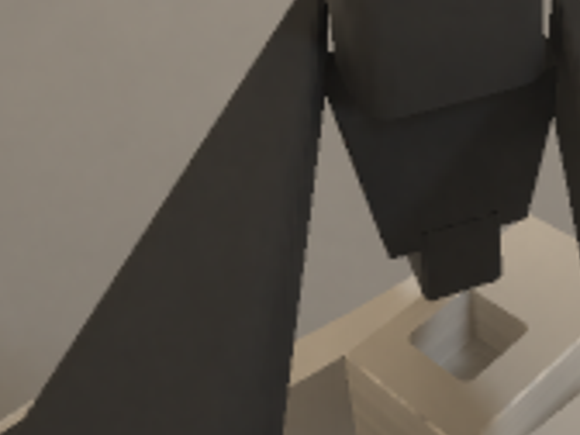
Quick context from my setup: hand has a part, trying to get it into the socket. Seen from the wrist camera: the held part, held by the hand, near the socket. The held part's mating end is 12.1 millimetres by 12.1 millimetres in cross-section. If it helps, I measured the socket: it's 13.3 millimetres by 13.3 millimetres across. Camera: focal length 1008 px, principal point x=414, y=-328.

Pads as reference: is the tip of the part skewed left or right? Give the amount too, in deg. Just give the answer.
right, 5 deg

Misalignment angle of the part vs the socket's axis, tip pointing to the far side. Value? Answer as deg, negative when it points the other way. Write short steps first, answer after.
Tip at x=451, y=262
30 mm back along its center line: x=438, y=80
If it were straight, that would be at x=422, y=72
The difference has a component of 9.2 px to the near side
At about 3.39 px/mm, that's 9.2 / 3.39 = 2.7 mm
Its rear end leans asin(2.7 / 30) = 5° that way, so its tip points to the far side
Answer: +5

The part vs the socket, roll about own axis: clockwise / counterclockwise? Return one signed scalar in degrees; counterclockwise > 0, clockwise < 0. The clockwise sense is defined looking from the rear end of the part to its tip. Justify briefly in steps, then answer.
Across its tip, its midline runs from x=414, y=274 to x=487, y=251
Matched to the socket, that would run from x=423, y=284 to x=478, y=242
So it's rolled about 24° clockwise
Answer: -24

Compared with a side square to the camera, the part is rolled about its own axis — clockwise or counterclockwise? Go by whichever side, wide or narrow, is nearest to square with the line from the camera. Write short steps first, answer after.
Across its tip, its midline runs from x=414, y=274 to x=487, y=251
Square to the camera, that would run from x=413, y=265 to x=490, y=260
So it's rolled about 17° counterclockwise
Answer: counterclockwise

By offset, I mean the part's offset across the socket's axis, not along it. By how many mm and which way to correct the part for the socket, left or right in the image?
0.8 mm right

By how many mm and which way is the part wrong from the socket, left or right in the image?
0.8 mm left

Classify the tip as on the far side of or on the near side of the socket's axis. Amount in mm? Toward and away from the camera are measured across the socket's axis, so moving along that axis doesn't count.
far side, 4.6 mm

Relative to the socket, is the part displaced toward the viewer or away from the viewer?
Away from the viewer

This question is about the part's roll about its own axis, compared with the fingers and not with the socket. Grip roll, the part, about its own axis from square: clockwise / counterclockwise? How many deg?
counterclockwise, 18 deg

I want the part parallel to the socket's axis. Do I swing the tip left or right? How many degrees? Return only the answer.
right, 4 deg
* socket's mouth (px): x=467, y=333
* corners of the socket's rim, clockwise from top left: x=403, y=338, x=468, y=286, x=532, y=327, x=466, y=385
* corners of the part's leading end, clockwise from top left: x=403, y=247, x=473, y=226, x=502, y=279, x=427, y=303
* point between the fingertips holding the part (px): x=438, y=33
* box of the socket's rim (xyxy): [403, 286, 532, 385]
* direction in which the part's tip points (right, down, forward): [0.07, 0.98, 0.18]
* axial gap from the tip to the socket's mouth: 7.8 mm
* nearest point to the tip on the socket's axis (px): x=460, y=283
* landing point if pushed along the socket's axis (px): x=459, y=311
